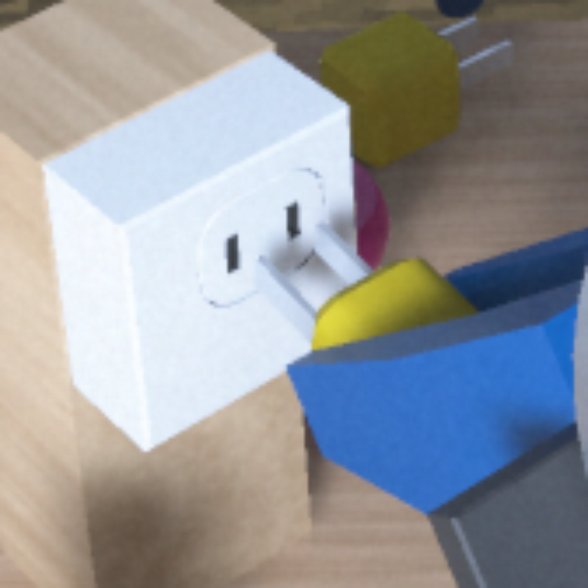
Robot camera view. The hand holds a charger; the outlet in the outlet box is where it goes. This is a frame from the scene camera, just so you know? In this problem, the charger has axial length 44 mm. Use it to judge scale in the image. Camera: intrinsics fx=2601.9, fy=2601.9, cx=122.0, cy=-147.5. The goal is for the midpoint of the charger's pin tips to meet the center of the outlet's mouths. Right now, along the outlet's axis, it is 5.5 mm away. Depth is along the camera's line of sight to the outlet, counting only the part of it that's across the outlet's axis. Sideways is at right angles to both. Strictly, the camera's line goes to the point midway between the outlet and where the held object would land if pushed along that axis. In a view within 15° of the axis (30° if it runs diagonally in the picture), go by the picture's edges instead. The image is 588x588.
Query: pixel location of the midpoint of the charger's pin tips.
[287, 251]
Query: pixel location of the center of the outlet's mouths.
[263, 237]
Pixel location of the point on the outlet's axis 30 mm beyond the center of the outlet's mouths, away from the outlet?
[380, 329]
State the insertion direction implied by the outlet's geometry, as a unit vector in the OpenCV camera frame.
[-0.58, -0.37, 0.73]
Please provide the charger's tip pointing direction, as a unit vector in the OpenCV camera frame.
[-0.58, -0.54, 0.61]
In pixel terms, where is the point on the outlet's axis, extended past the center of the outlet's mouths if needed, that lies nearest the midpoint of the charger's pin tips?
[283, 253]
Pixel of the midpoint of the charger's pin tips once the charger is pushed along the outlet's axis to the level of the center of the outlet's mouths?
[267, 235]
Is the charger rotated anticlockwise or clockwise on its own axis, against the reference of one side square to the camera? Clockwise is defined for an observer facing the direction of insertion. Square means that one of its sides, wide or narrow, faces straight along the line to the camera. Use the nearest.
Clockwise
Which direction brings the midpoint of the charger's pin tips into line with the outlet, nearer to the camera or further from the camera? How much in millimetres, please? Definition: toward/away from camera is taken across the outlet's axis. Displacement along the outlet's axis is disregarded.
1 mm nearer
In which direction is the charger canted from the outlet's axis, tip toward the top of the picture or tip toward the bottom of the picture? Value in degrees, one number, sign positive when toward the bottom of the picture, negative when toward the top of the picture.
-7
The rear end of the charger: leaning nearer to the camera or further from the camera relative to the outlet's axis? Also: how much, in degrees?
10° further
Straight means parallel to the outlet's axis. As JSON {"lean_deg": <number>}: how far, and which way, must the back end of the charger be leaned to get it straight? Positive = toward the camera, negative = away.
{"lean_deg": 10}
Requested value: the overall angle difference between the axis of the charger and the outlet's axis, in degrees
12
